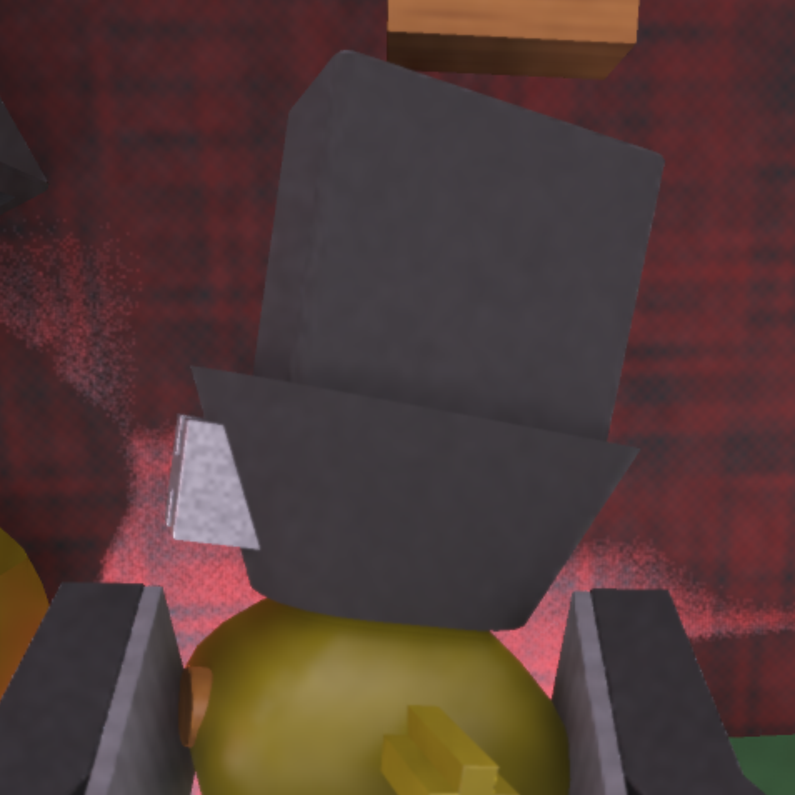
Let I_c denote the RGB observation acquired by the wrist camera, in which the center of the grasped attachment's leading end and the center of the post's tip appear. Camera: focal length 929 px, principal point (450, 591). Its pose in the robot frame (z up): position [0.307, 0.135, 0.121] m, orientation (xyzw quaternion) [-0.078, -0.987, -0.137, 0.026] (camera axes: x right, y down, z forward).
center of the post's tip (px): (504, 57)
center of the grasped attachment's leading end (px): (471, 133)
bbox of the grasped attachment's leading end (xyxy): [286, 44, 672, 194]
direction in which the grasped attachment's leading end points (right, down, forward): [0.18, -0.97, -0.17]
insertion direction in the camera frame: [0.02, -0.96, -0.27]
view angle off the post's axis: 75°
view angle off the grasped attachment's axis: 74°
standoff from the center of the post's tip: 5.8 mm
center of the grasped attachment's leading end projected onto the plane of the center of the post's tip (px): (473, 55)
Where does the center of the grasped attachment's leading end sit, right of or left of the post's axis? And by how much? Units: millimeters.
2.5 mm left
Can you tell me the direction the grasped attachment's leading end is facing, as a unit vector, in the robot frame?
[-0.33, -0.94, -0.08]
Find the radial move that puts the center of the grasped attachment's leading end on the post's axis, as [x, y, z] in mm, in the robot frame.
[-2.5, 0.4, -0.2]
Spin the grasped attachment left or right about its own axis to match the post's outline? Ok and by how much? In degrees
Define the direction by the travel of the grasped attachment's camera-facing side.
16° left
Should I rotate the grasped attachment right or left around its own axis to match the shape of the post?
left
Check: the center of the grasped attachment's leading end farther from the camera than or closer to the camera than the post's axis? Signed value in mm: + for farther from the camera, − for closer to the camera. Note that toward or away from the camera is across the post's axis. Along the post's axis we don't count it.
-0.4
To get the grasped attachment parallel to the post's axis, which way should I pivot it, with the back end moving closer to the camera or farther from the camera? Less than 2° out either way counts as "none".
farther
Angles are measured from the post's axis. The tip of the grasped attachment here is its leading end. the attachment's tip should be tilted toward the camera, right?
yes
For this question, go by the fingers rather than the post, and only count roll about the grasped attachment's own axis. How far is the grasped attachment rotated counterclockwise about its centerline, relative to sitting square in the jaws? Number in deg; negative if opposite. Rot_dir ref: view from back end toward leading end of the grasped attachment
-18
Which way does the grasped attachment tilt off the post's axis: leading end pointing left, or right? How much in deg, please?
9° right
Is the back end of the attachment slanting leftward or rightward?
It slants leftward.
